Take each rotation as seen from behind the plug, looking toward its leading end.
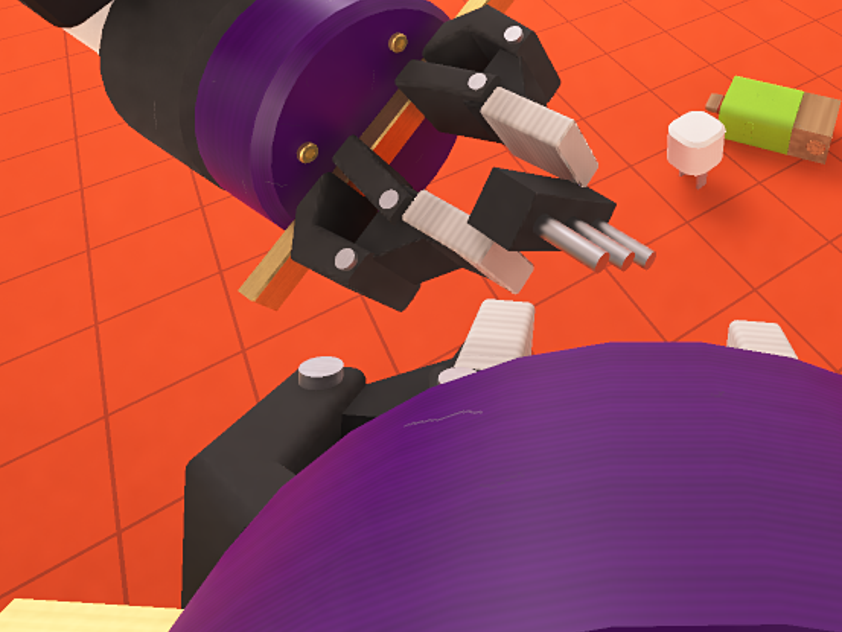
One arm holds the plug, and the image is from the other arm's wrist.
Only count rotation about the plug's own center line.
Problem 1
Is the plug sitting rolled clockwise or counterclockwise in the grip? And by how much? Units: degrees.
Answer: Clockwise, 22 degrees
